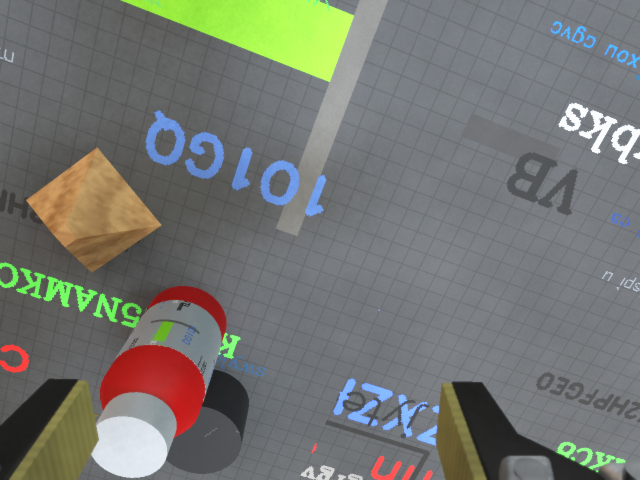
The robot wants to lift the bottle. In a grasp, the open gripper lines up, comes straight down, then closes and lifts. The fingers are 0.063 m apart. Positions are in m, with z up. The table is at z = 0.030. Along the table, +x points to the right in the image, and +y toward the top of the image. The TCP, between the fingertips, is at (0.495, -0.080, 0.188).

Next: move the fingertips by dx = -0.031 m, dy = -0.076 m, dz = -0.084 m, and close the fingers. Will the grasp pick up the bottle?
No.

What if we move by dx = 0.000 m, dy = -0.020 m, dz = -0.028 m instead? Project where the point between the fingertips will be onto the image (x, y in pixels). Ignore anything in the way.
(280, 401)
